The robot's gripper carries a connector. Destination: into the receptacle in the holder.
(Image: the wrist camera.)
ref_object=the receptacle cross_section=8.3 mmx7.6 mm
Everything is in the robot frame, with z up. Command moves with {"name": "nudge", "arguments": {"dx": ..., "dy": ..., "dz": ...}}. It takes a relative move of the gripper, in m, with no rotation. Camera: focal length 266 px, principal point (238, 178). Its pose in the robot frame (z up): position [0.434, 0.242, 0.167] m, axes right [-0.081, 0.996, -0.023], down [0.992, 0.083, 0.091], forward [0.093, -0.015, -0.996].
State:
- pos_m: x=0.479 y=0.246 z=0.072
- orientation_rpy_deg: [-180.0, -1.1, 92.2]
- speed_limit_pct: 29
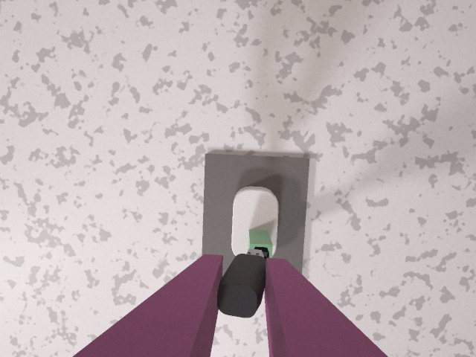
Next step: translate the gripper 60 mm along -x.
{"name": "nudge", "arguments": {"dx": -0.060, "dy": 0.000, "dz": 0.000}}

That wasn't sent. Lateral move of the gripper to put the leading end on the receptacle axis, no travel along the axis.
{"name": "nudge", "arguments": {"dx": 0.002, "dy": 0.003, "dz": 0.000}}
